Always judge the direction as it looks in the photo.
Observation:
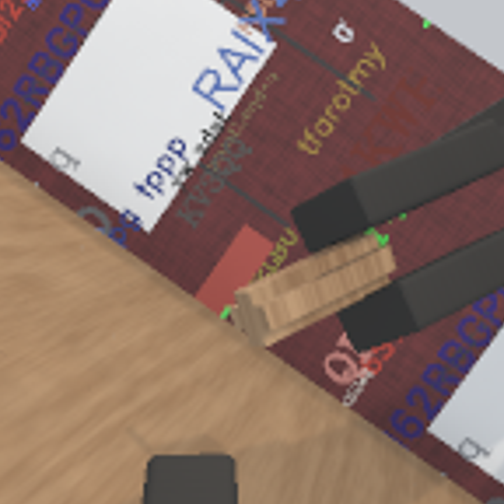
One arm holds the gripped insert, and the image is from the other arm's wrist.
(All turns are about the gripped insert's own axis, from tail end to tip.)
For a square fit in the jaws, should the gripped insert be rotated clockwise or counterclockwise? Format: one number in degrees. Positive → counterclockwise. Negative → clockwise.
13.5
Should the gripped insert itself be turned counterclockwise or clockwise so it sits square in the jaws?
counterclockwise
